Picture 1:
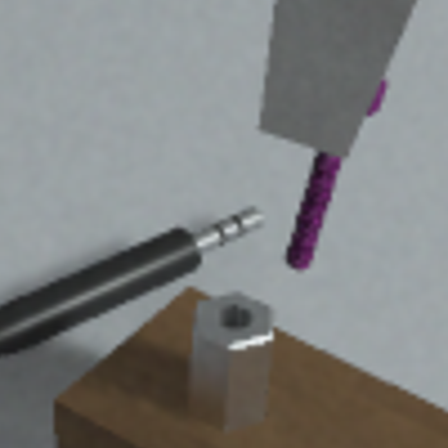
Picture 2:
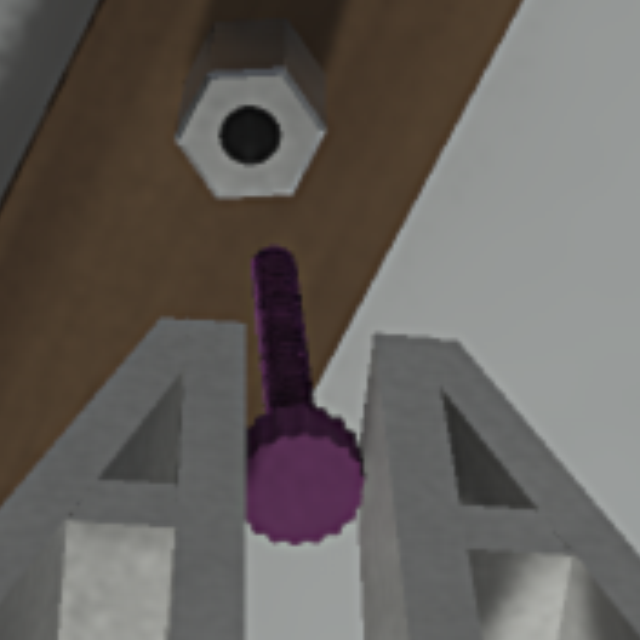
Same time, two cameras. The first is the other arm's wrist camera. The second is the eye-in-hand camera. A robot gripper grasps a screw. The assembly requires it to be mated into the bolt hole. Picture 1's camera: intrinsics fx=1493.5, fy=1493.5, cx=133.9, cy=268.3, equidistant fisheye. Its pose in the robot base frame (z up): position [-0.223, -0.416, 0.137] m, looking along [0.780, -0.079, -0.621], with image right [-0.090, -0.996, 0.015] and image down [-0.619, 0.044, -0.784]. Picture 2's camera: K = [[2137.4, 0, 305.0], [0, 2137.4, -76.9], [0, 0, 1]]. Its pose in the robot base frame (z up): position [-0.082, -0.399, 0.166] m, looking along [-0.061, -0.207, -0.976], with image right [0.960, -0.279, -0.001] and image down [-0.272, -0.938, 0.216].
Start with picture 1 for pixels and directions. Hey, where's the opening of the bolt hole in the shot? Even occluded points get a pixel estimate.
(234, 317)
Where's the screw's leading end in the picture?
(297, 263)
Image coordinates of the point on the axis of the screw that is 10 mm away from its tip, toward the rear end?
(320, 186)
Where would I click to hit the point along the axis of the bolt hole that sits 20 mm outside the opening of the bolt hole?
(245, 169)
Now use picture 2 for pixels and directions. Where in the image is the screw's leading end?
(273, 264)
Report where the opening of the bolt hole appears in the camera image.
(250, 135)
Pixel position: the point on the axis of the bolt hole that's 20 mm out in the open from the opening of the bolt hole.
(241, 244)
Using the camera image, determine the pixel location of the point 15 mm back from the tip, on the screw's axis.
(289, 398)
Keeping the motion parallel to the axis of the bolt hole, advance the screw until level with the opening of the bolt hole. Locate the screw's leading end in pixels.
(275, 223)
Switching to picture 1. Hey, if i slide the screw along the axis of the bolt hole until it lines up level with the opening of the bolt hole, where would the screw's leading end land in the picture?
(291, 315)
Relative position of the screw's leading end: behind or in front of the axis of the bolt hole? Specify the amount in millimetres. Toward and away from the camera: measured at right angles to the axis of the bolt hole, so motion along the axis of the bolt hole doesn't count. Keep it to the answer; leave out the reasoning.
1.2 mm behind
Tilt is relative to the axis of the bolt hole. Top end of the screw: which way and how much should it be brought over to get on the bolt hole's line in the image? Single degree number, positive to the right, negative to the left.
-9.3°
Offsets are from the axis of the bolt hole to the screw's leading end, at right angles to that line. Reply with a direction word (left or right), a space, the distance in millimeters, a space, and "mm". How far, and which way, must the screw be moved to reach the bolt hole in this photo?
left 6.3 mm
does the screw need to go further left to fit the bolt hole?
yes
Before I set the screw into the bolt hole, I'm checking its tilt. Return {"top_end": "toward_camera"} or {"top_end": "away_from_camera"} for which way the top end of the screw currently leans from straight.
{"top_end": "away_from_camera"}
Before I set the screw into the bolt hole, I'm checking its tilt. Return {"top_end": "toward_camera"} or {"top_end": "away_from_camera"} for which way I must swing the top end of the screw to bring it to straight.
{"top_end": "toward_camera"}
